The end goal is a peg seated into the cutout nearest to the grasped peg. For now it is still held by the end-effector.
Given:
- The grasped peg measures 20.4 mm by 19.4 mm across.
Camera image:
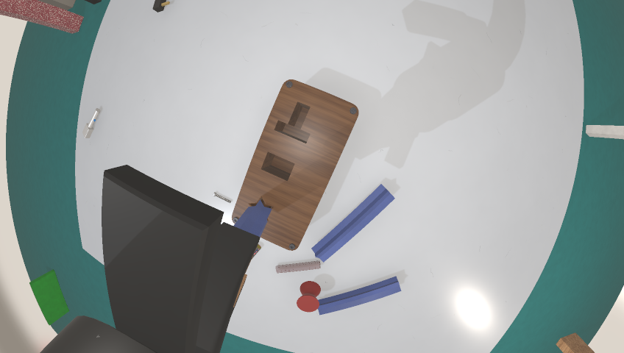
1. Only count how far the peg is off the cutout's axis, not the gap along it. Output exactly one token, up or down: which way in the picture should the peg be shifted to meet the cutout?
down
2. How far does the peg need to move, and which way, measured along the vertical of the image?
1.9 mm toward the bottom
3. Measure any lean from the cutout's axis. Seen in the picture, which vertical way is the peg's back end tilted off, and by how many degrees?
Down, 2°
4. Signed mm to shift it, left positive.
3.4 mm
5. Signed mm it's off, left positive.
-3.4 mm
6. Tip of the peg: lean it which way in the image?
Right
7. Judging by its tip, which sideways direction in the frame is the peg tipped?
Left
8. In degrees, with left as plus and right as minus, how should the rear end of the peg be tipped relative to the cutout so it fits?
+5°
